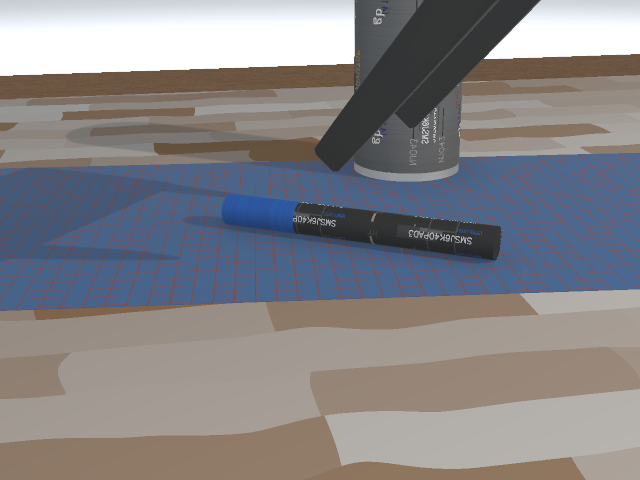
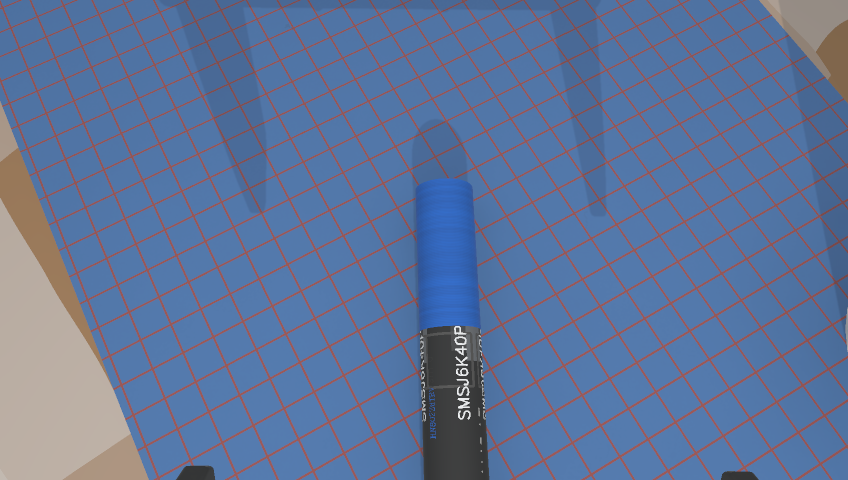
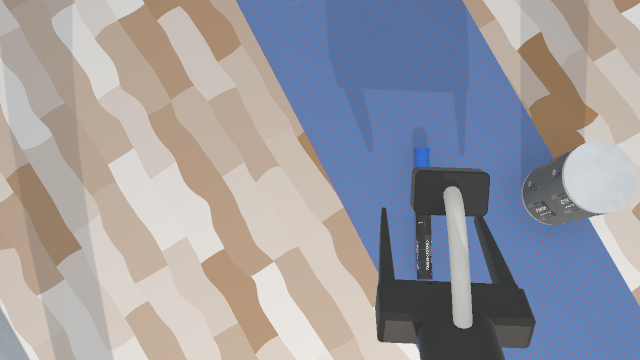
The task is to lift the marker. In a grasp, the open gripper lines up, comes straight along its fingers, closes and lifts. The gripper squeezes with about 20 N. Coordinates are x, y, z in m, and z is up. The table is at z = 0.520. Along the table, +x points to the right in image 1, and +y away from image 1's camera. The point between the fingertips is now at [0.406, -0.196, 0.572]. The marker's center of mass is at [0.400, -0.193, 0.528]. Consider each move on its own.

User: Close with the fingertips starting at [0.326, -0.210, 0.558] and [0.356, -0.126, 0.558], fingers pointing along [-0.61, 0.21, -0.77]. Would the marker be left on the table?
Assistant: Yes

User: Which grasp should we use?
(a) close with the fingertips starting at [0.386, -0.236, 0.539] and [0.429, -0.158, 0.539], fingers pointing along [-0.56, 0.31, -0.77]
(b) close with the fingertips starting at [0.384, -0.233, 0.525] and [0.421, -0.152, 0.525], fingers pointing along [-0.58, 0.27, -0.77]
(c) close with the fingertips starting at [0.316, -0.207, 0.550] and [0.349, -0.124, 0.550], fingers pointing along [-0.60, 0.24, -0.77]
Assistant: (b)

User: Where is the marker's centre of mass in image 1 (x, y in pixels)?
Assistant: [354, 225]

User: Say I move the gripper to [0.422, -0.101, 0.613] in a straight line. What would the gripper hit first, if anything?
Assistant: The can

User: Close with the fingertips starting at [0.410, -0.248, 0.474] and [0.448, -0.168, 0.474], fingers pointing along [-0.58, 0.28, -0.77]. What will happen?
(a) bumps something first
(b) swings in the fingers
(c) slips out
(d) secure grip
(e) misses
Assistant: a

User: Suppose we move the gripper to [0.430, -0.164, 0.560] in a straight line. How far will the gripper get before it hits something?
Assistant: All the way

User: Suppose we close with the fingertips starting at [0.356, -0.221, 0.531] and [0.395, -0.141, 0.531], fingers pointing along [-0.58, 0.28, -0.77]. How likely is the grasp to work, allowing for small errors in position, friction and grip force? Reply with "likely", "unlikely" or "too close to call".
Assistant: likely
